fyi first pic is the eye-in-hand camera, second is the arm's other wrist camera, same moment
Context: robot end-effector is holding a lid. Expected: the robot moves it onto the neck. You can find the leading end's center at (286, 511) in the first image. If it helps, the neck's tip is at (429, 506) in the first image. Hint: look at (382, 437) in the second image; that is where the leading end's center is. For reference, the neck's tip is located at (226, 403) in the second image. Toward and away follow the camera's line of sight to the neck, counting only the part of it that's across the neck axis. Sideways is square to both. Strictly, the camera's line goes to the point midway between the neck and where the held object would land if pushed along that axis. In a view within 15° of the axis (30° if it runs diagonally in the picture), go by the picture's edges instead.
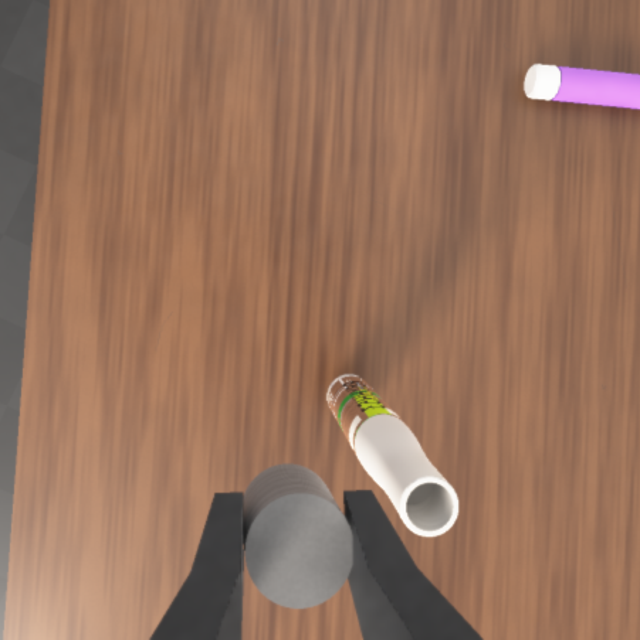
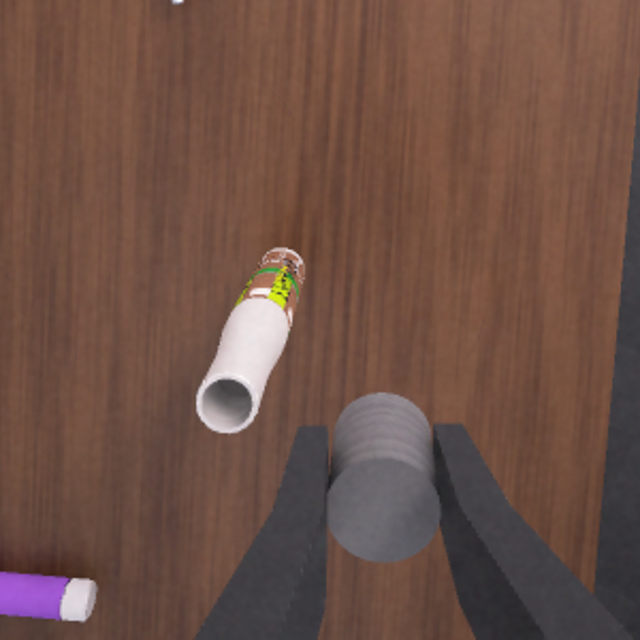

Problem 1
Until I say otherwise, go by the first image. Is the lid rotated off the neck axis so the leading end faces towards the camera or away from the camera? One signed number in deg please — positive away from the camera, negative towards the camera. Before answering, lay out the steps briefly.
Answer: If it were straight, the lid would be seen about 22° from end-on
It's seen about 18° from end-on
Its tail end leans 22 - 18 = 4° towards the camera, so its leading end points away from the camera
Final answer: +4
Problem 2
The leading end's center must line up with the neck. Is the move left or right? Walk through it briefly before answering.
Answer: Leading end at (286, 511), neck at (429, 506)
Gap along the axis ≈ 8.3 mm
Pushed straight on, it lands at (284, 496)
Its miss has a component of 127.6 px left
Scale that way ≈ 4.69 px/mm
Offset = 127.6 / 4.69 = 27.2 mm
Final answer: Right
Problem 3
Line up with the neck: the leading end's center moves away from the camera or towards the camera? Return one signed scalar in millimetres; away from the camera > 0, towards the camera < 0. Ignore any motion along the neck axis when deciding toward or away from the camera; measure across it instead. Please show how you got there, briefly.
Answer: The first image: leading end at (286, 511), neck at (429, 506)
The second image: leading end at (382, 437), neck at (226, 403)
Let g be the gap along the axis, d the offset away from the first image's camera, and s the offset to the right in the first image
s ≈ -27.2 mm
In the first image it looks -15.1 mm out along the axis: 0.43 g + 0.88 d + 0.18 s = -15.1
In the second image it looks -4.7 mm out along the axis: 0.44 g - 0.61 d + 0.66 s = -4.7
Solving: g = 8.4 mm, d = -15.7 mm
Final answer: +15.7
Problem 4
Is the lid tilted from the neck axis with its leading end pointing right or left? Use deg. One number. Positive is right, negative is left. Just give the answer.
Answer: -4
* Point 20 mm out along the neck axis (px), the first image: (460, 548)
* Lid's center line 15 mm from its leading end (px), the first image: (295, 538)
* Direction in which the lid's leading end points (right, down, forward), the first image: [-0.08, 0.11, 0.99]
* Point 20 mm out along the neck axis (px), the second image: (205, 454)
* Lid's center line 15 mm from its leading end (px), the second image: (382, 487)
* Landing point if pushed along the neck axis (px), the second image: (381, 417)
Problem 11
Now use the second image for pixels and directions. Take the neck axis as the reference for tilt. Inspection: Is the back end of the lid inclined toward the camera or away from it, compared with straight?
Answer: The back end is inclined 5° away from the camera.
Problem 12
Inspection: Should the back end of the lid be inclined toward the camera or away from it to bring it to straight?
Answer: The back end should be inclined 5° toward the camera.
